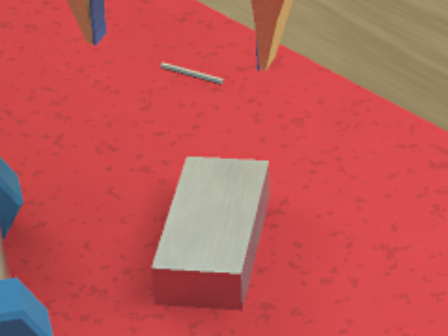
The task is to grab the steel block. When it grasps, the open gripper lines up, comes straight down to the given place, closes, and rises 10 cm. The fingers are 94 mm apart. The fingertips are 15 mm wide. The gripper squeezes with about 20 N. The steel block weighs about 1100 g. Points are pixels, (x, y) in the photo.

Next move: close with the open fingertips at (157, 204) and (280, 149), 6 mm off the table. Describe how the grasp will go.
It slips out as the fingers close.
